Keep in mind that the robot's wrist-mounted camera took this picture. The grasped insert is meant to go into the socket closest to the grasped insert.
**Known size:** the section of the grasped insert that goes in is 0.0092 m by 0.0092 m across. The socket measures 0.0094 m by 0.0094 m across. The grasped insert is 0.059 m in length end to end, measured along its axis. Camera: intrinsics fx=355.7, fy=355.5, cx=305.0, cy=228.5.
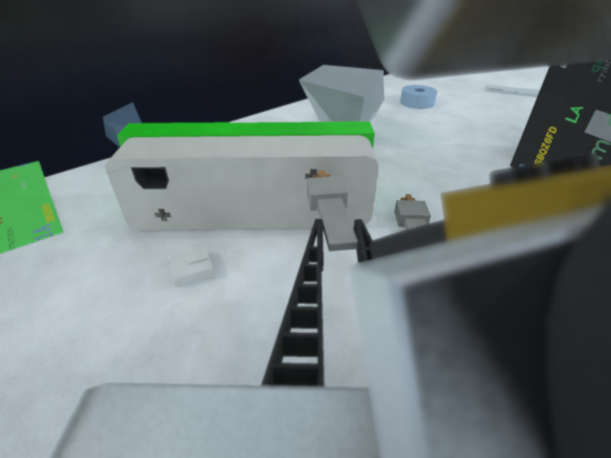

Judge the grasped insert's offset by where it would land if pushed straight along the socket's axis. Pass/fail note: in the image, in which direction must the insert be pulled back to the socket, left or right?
Left
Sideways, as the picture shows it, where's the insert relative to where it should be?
Too far right
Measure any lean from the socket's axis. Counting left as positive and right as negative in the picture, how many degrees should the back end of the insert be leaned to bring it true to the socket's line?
6°
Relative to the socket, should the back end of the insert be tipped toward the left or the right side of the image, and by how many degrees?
Toward the left side, 6 degrees
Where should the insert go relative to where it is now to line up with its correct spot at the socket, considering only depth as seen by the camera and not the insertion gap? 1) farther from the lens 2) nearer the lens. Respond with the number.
1
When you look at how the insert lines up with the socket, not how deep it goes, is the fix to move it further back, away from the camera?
Yes
